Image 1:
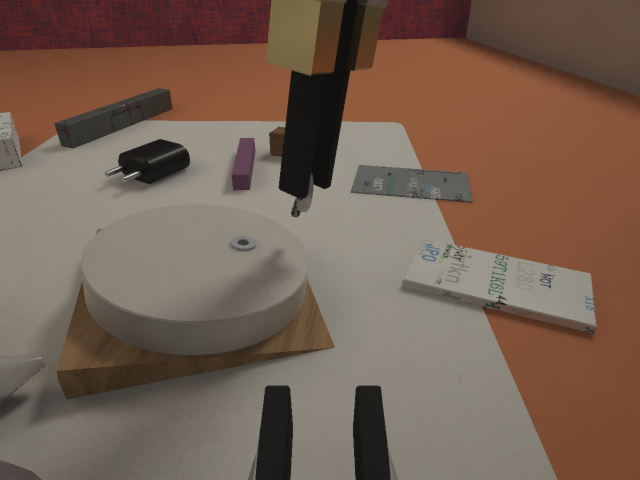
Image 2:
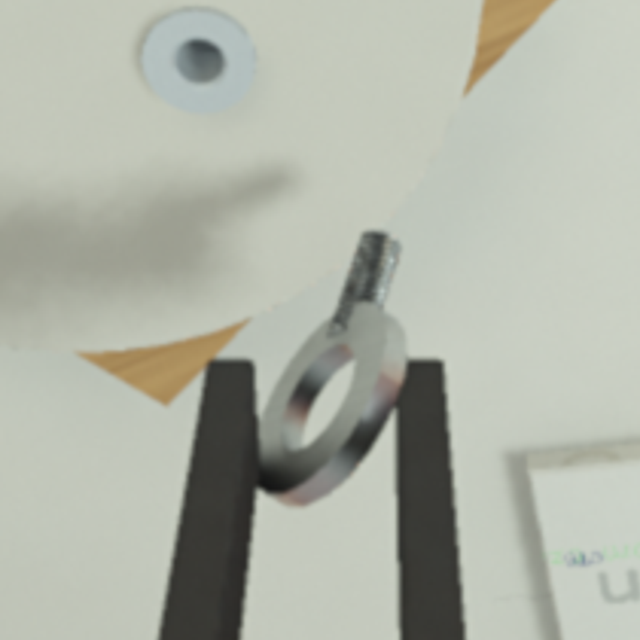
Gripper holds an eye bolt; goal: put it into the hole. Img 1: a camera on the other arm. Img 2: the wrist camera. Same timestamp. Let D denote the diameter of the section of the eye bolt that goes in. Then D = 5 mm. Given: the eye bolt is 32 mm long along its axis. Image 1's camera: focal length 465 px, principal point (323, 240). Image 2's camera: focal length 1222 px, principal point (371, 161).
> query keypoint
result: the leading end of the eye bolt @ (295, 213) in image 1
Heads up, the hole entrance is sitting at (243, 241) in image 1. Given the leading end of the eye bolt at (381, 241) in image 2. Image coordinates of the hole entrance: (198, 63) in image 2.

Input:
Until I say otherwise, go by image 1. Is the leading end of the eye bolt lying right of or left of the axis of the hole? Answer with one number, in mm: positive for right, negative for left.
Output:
25.0
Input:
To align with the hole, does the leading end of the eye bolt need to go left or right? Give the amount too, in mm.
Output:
Left, 25.0 mm
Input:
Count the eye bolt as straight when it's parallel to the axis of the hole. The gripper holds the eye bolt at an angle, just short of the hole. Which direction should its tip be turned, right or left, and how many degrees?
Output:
Right, 7 degrees
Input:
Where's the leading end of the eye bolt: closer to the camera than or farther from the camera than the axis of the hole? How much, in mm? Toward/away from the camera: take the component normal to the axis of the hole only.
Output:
Farther, 7.4 mm
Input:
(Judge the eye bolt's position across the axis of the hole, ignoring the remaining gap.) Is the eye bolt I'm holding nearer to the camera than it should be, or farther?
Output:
It's farther than it should be.
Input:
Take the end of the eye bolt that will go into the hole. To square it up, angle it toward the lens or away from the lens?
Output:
Toward the lens
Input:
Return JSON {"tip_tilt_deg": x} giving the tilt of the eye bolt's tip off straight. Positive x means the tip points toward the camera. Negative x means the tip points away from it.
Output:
{"tip_tilt_deg": -27}
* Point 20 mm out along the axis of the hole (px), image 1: (245, 206)
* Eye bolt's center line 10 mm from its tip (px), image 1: (299, 202)
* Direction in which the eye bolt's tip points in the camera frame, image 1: [-0.27, 0.53, 0.80]
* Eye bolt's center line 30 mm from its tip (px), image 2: (300, 485)
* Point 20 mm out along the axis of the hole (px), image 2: (175, 146)
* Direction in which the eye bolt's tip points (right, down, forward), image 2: [0.27, -0.76, 0.59]
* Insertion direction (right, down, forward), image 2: [0.00, -0.50, 0.87]
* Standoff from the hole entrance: 15.3 mm
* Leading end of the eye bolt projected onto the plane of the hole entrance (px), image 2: (380, 172)
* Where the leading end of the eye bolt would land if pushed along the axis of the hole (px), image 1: (291, 239)
